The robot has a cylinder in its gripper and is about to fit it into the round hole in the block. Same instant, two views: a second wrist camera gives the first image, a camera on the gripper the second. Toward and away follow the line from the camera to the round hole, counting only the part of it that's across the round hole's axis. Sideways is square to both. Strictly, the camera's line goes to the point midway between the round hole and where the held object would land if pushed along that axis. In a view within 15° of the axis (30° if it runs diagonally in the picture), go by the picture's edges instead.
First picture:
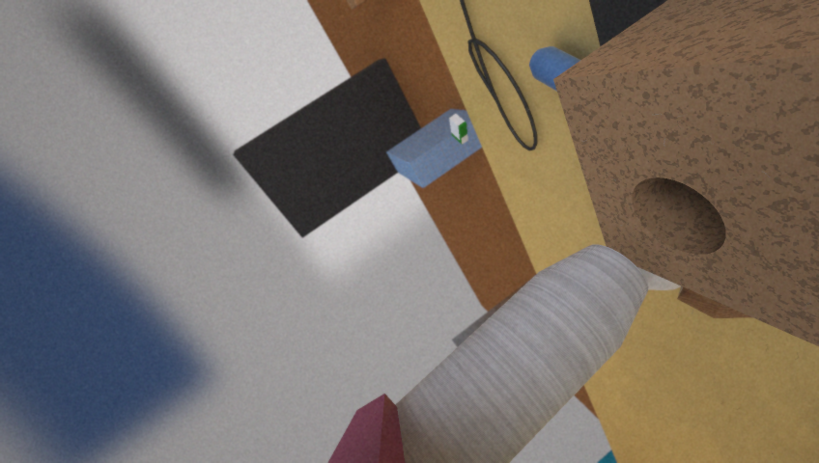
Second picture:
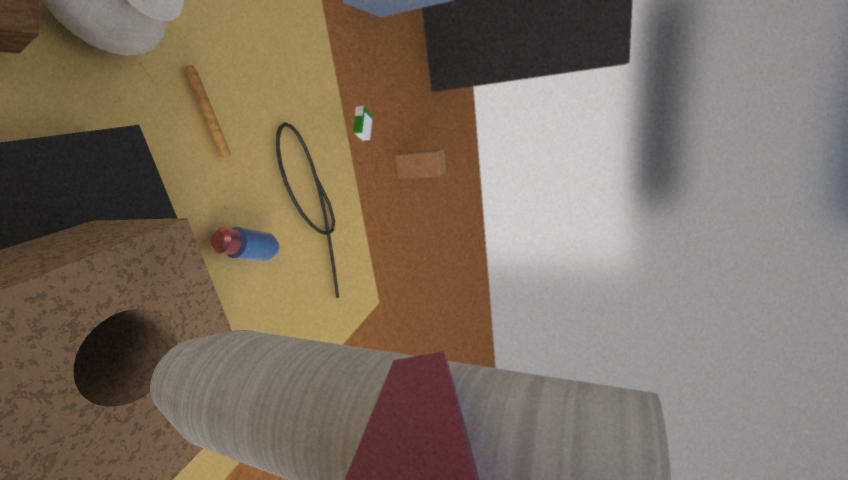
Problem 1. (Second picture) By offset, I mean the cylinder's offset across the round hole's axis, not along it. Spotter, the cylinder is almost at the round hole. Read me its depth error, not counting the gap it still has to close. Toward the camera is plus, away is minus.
+1.1 mm
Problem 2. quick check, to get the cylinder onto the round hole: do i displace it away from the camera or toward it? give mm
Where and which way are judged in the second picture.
away from the camera, 1.1 mm
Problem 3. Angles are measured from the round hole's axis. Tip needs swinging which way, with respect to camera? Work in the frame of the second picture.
Toward the camera.
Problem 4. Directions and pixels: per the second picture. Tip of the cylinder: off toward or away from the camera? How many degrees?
Away, 5°
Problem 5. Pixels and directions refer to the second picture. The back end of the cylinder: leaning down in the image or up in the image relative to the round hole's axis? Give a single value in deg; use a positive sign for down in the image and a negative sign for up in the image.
+2
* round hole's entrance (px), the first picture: (674, 216)
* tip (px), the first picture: (614, 270)
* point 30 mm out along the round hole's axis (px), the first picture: (607, 269)
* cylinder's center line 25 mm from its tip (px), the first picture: (560, 323)
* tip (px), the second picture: (189, 375)
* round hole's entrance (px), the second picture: (131, 355)
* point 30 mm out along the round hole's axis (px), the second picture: (196, 366)
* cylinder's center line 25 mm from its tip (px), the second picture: (247, 390)
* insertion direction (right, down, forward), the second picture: [-0.94, 0.00, 0.34]
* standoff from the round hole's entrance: 0.0299 m
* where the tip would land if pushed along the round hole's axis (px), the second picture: (123, 364)
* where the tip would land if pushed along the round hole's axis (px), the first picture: (682, 216)
